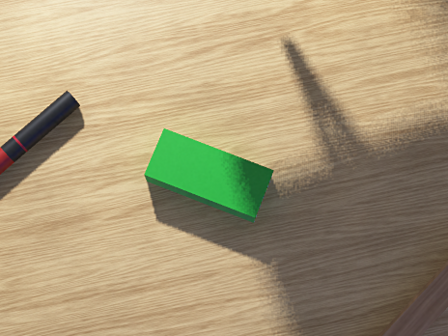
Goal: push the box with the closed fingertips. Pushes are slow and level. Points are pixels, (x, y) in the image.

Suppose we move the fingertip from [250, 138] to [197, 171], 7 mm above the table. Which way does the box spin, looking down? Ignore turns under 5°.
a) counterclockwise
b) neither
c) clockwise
a
